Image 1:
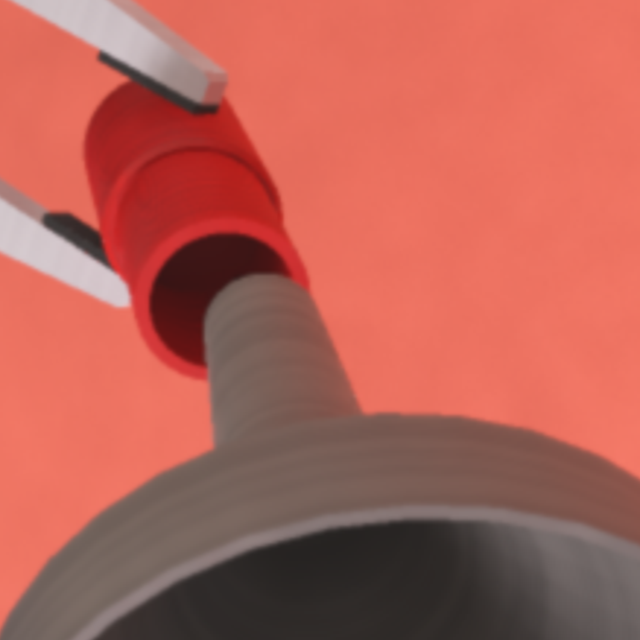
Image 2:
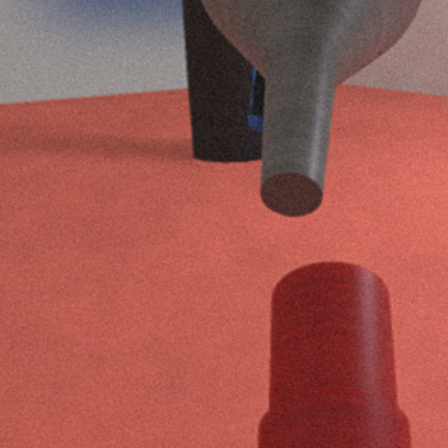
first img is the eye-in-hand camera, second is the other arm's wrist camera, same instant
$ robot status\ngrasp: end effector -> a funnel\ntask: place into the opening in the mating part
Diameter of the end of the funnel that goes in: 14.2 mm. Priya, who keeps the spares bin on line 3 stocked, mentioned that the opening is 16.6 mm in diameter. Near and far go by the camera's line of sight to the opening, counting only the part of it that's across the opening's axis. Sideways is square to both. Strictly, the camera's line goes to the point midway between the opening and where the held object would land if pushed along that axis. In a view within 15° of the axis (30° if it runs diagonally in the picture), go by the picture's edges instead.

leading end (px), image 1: (262, 327)
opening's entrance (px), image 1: (222, 301)
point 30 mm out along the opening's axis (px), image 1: (270, 423)
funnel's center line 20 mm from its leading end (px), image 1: (287, 428)
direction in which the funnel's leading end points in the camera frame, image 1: [0.01, -0.40, 0.92]
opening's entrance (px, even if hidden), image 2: (330, 301)
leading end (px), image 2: (291, 195)
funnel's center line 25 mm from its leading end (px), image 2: (299, 98)
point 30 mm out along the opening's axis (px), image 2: (327, 174)
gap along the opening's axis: 22.8 mm
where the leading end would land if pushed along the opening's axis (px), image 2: (290, 294)
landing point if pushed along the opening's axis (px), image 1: (226, 244)

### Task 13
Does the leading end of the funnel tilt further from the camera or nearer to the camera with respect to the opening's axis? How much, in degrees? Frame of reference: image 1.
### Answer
0.8° nearer

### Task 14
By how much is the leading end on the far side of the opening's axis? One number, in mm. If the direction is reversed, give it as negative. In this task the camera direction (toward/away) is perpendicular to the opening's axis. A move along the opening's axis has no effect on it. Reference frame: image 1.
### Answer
-6.2

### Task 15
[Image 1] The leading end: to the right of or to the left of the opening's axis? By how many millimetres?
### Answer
2.8 mm right

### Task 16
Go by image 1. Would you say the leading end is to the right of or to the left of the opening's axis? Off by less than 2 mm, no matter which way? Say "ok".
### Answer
right

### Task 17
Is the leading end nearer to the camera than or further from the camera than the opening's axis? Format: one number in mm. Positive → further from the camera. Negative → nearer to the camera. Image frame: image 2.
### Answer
-1.7

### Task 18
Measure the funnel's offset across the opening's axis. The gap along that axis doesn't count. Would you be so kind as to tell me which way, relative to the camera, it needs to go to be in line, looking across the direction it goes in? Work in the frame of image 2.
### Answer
Away from the camera

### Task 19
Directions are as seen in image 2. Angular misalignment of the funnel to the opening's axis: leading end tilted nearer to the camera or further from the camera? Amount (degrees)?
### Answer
2.8° further

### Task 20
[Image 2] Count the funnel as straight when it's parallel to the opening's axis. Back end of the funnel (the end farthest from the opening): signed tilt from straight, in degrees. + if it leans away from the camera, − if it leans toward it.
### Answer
-2.8°
